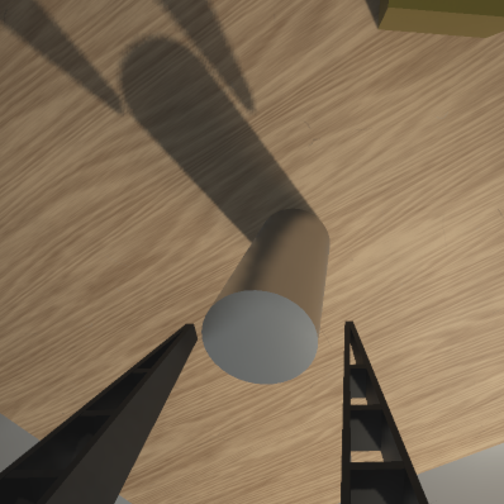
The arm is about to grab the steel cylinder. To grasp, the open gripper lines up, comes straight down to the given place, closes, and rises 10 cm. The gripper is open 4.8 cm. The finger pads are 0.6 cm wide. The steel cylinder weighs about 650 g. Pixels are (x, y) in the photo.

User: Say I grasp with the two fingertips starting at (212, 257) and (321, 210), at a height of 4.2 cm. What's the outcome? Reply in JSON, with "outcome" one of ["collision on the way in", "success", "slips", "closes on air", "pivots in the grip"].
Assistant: {"outcome": "slips"}
